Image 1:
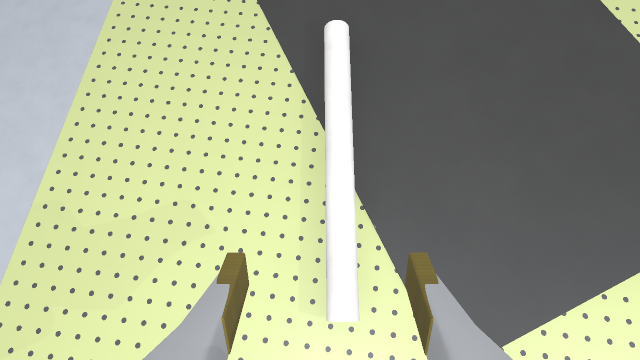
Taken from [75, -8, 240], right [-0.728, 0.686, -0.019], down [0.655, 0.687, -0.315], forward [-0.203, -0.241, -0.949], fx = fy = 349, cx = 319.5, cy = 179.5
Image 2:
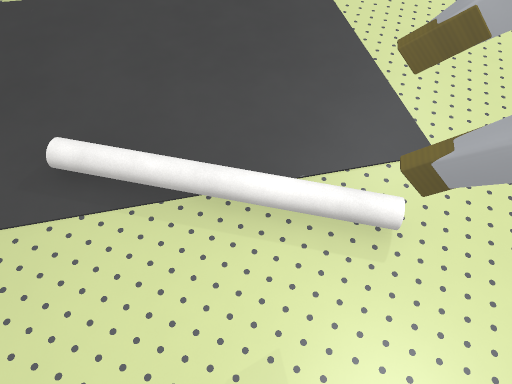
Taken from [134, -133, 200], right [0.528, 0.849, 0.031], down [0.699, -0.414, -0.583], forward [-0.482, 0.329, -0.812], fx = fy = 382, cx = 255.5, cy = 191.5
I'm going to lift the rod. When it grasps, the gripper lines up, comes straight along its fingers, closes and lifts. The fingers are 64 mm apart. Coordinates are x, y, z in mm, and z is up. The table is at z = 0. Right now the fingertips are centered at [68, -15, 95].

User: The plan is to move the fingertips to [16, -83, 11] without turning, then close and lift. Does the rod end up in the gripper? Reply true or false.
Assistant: true

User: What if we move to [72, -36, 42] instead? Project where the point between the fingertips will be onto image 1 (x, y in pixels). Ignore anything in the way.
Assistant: [296, 252]

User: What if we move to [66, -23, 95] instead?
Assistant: [316, 250]

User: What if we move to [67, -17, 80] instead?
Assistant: [326, 267]

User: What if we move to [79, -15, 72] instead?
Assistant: [309, 289]

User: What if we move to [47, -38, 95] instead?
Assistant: [325, 194]

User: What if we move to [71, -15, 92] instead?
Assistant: [322, 273]

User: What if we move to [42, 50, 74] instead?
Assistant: [475, 341]
